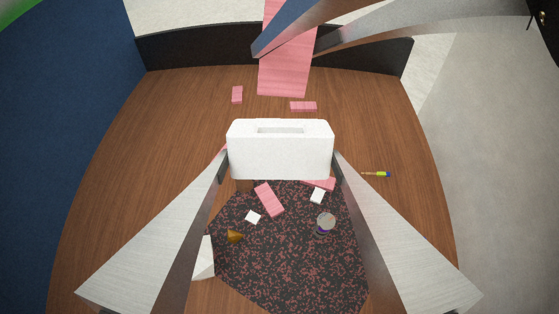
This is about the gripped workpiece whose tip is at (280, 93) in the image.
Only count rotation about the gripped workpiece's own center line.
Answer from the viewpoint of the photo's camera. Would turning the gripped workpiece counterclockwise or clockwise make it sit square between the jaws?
Counterclockwise
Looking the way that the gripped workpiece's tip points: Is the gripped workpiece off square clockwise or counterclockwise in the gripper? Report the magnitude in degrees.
Clockwise, 30°
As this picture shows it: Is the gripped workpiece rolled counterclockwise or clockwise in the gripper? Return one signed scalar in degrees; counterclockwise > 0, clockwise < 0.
-30
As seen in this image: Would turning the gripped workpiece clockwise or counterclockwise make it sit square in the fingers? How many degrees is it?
Counterclockwise, 30°
